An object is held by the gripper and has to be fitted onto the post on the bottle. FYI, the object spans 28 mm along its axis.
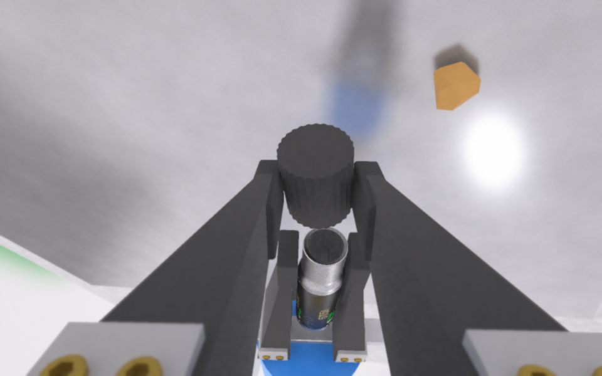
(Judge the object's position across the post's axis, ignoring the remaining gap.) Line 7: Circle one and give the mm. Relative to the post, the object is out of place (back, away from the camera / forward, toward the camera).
Back, away from the camera, 8 mm

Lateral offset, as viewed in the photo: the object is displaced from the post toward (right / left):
Left

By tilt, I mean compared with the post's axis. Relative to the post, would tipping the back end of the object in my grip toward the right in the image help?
Yes

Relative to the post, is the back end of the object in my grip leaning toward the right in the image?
No
